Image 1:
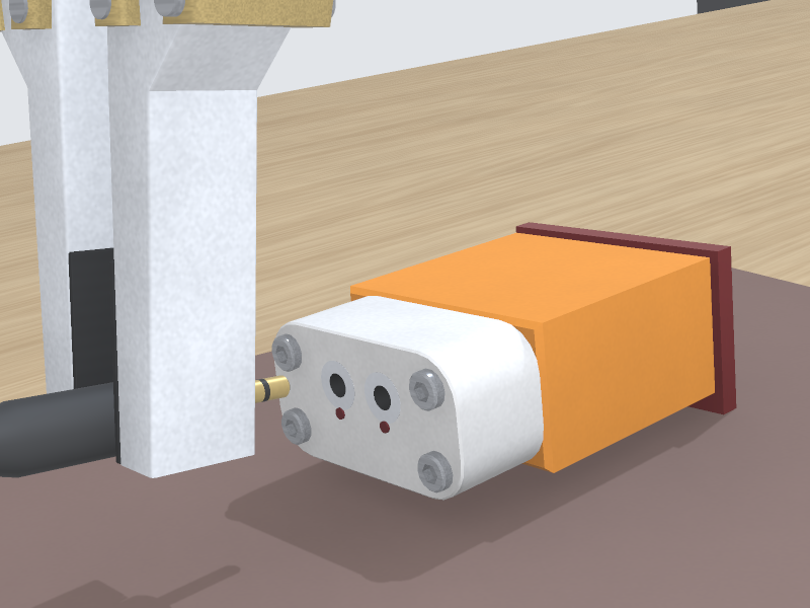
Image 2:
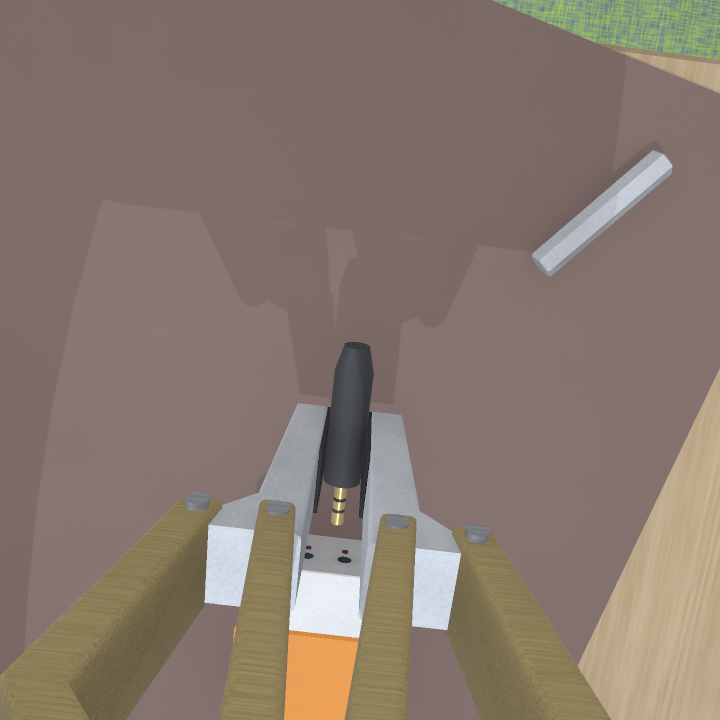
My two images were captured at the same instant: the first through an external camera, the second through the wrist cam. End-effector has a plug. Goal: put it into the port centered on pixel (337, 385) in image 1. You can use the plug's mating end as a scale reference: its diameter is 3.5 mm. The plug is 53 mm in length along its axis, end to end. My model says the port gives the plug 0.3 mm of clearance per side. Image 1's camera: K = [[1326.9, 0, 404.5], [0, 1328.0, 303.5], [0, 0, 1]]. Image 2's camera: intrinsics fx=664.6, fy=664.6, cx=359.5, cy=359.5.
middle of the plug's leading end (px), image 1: [285, 385]
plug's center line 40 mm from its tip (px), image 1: [50, 431]
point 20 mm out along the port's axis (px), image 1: [239, 422]
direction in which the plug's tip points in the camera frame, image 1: [0.74, -0.12, 0.66]
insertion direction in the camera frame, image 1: [0.73, -0.25, 0.63]
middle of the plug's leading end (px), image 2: [336, 523]
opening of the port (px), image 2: [344, 559]
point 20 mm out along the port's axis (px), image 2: [352, 495]
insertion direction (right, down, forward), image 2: [-0.12, 0.98, 0.16]
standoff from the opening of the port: 12.9 mm
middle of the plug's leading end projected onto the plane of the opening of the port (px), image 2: [331, 565]
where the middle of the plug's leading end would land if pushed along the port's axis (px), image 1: [348, 362]

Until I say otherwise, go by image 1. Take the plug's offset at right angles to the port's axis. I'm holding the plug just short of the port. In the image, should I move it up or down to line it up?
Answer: down

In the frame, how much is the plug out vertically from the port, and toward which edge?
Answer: 2.9 mm, toward the top edge

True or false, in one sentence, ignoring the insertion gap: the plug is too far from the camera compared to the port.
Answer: False, it is not too far from the camera.

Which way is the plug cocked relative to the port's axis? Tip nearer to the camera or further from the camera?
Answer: further

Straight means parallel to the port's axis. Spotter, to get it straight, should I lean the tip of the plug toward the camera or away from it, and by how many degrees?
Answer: Toward the camera, 3°
